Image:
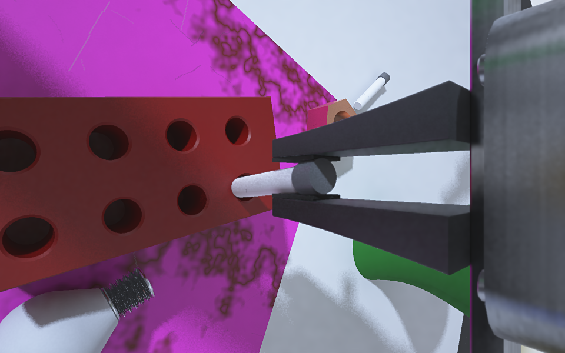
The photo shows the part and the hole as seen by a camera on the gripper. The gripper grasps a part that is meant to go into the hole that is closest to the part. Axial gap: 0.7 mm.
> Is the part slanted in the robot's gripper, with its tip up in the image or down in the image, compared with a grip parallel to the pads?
down

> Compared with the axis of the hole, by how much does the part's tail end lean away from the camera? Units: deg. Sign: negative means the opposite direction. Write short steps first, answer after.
If it were straight, the part would be seen about 32° from end-on
It's seen about 25° from end-on
Its tail end leans 32 - 25 = 7° toward the camera, so its tip points away from the camera
=> -7

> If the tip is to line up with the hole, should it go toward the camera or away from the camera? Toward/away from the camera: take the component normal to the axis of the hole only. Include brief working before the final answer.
Tip at (239, 187), hole at (246, 188)
Gap along the axis ≈ 0.7 mm
Pushed straight in, it lands at (238, 187)
Its miss has a component of 8.0 px toward the camera
Scale that way ≈ 1.92 px/mm
Offset = 8.0 / 1.92 = 4.2 mm
=> away

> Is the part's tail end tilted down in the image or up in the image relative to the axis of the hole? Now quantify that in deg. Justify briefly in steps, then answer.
Tip at (239, 187)
50 mm back along its center line: (311, 177)
If it were straight, that would be at (326, 191)
The difference has a component of 13.1 px up in the image
At about 3.29 px/mm, that's 13.1 / 3.29 = 4.0 mm
Its tail end leans asin(4.0 / 50) = 5° that way, so its tip points down in the image
=> up, 5 degrees

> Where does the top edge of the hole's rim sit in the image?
(247, 174)

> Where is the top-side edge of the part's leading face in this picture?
(239, 179)

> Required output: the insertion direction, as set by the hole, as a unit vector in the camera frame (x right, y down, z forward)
[-0.64, 0.00, 0.77]

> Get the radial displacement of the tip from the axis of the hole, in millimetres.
4.2 mm
